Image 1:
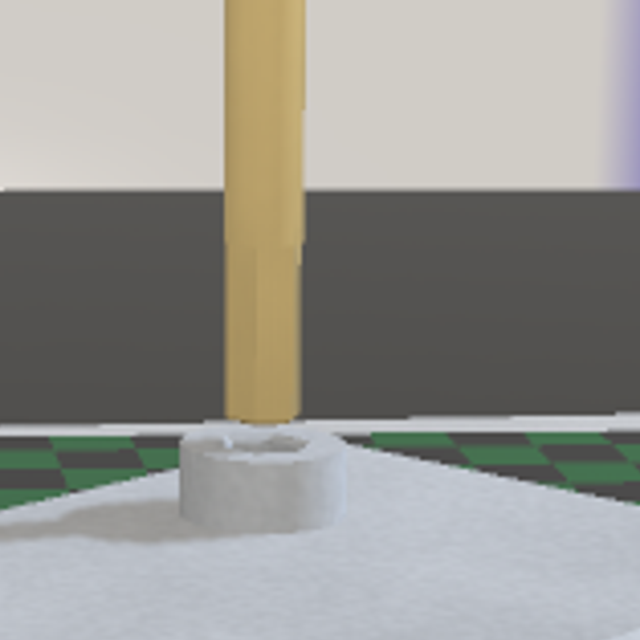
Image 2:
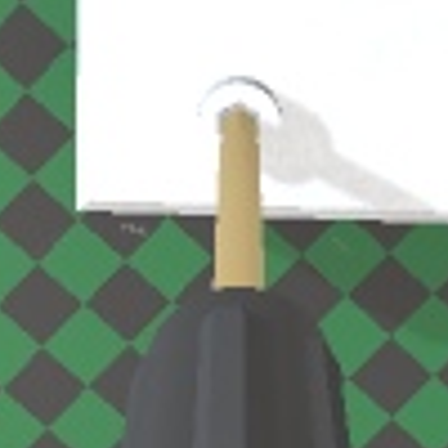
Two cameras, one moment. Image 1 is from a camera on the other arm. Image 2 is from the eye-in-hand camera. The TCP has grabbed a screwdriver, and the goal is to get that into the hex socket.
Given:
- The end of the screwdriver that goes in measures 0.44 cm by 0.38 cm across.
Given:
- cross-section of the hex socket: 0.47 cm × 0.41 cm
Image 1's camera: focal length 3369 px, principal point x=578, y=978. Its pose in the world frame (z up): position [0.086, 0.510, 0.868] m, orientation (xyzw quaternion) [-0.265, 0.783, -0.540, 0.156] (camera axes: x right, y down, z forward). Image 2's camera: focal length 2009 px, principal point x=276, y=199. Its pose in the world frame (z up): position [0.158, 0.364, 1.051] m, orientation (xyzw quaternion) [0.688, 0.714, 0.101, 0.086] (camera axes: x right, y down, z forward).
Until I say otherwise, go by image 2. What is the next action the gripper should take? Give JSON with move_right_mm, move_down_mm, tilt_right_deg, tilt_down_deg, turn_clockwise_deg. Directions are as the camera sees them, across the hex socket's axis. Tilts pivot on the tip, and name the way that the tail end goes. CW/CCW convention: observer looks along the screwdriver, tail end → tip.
{"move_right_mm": 0.0, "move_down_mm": 0.0, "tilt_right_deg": 0, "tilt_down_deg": 0, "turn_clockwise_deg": 0}
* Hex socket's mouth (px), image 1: x=263, y=443
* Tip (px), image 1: x=262, y=419
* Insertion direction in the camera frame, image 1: [-0.04, 0.93, 0.37]
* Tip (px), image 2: x=239, y=127
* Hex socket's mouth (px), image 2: x=239, y=123
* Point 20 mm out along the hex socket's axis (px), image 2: x=238, y=166
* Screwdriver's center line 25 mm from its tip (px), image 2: x=239, y=182
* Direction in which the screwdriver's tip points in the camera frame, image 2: [-0.02, -0.26, 0.96]
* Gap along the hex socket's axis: 1.4 mm
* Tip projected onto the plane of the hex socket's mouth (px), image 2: x=239, y=124
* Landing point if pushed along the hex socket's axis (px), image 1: x=262, y=443
